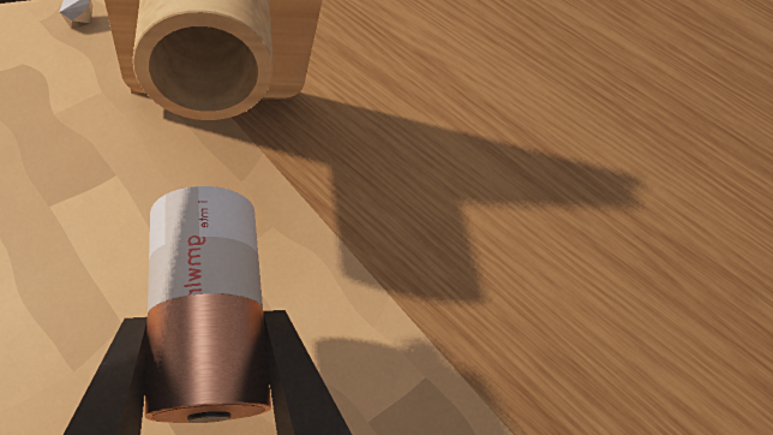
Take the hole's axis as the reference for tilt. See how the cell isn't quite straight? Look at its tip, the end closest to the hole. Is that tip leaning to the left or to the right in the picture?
Left
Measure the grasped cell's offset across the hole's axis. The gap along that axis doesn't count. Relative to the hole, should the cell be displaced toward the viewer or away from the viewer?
Toward the viewer
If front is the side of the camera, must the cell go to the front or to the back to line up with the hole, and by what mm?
To the front, 22.4 mm.
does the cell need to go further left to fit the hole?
yes
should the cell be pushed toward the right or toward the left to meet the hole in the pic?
toward the left
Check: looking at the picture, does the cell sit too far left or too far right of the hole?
Too far right
